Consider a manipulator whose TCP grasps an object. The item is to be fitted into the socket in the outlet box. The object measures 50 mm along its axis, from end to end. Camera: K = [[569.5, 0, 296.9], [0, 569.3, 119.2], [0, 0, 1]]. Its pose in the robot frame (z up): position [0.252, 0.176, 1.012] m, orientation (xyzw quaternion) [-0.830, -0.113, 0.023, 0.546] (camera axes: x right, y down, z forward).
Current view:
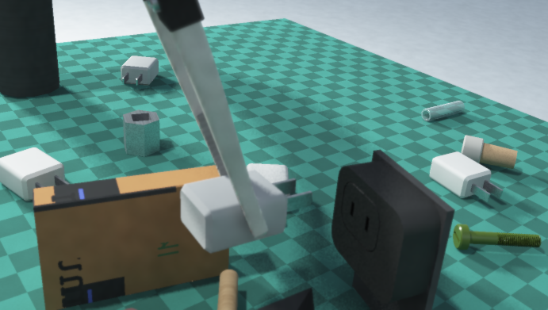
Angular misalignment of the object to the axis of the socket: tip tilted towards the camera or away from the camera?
Away

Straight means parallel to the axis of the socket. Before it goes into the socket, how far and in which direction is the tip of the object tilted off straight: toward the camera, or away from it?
5° away from the camera

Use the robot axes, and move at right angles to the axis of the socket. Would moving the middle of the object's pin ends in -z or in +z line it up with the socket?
-z

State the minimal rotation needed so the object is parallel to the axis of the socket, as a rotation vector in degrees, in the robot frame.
[0, 0, -7]

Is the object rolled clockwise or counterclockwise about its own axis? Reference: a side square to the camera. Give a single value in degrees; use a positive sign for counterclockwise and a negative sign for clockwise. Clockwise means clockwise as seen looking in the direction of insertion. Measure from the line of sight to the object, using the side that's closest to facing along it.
-33

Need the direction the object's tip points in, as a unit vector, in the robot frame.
[0.71, 0.70, -0.01]

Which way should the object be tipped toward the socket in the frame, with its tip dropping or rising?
dropping
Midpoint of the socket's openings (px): (359, 216)
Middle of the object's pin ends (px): (303, 191)
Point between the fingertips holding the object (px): (246, 211)
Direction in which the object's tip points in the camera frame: [0.84, -0.14, 0.52]

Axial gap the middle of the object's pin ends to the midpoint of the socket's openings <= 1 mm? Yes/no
No
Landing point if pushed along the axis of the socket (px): (356, 182)
